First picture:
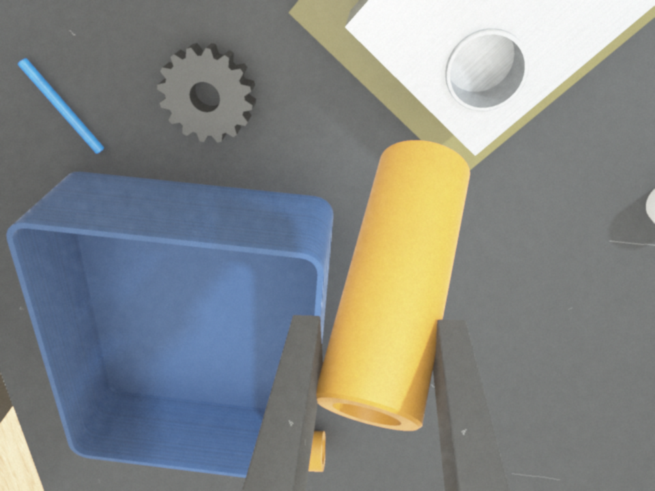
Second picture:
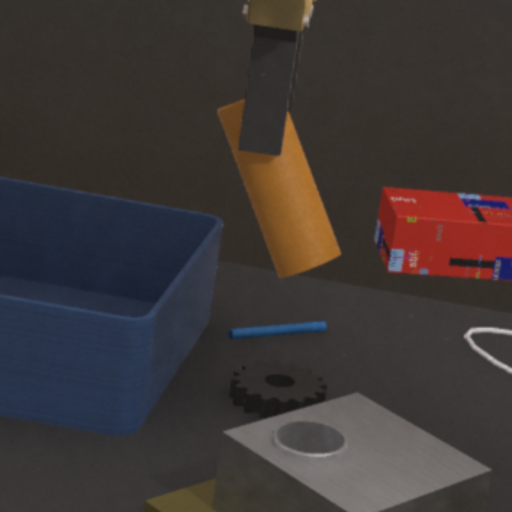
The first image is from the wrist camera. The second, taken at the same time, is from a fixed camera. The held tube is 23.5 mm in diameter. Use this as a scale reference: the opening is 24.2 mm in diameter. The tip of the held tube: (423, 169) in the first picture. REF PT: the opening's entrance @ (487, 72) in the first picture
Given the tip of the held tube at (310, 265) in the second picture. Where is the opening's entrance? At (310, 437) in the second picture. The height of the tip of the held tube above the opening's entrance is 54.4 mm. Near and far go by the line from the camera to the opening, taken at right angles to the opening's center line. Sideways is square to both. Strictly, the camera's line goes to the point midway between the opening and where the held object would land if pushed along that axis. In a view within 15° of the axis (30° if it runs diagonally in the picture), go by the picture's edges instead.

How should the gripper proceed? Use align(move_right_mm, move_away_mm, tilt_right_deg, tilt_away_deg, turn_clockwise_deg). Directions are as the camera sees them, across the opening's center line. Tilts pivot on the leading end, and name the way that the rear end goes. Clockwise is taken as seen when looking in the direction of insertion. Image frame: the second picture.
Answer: align(9.5, -23.3, 29, -14, 0)
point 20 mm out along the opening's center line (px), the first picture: (497, 91)
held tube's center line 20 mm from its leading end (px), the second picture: (290, 213)
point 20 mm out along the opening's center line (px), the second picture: (318, 384)
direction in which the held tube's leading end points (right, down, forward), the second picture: [0.35, 0.94, 0.00]
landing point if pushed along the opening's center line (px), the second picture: (288, 405)
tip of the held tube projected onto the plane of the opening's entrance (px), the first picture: (414, 102)
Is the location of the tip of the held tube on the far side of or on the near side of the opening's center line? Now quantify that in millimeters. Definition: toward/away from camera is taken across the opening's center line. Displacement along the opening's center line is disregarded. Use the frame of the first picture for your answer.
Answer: 0 mm
